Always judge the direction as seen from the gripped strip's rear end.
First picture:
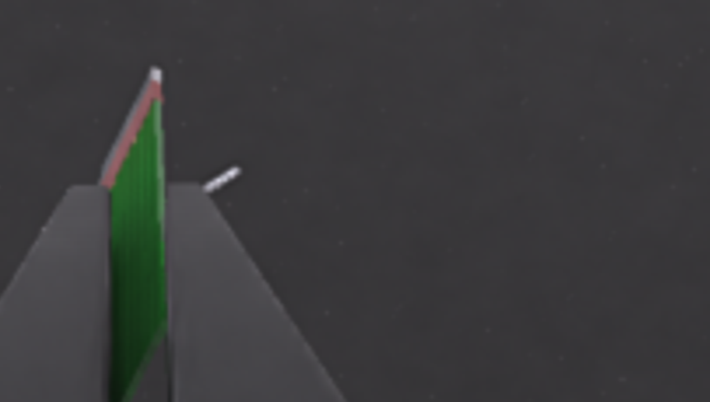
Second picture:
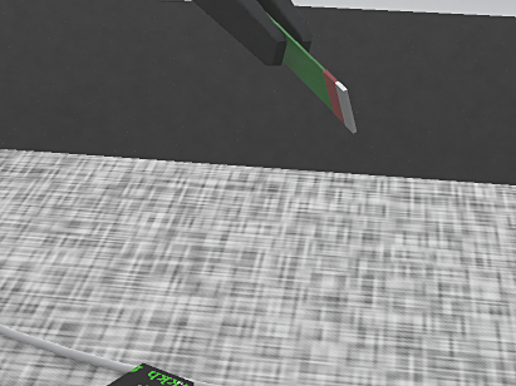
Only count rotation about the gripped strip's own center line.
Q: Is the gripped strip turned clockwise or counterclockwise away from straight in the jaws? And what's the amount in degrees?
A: 26° clockwise

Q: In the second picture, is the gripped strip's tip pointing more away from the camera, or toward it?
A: Toward

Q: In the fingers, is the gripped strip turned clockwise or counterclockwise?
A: Clockwise

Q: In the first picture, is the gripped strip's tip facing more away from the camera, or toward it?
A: Away
